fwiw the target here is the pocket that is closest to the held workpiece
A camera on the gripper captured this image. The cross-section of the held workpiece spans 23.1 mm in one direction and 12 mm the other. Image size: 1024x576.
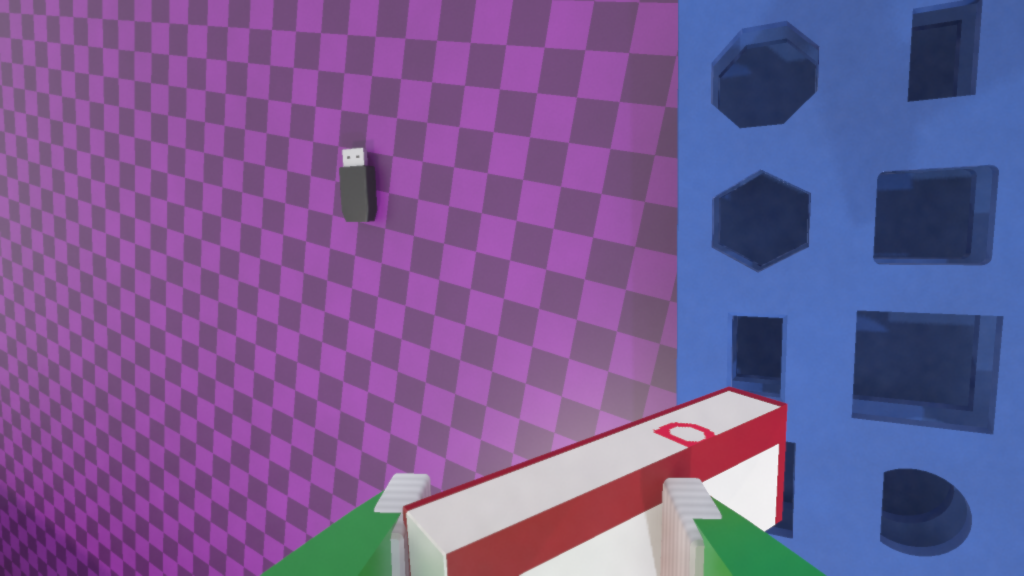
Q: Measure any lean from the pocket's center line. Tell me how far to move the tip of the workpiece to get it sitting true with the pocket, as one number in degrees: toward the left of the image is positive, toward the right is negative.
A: 29°
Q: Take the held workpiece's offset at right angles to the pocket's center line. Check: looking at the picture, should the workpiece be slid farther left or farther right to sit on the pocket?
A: Farther left
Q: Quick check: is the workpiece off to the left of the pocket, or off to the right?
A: It's off to the right.
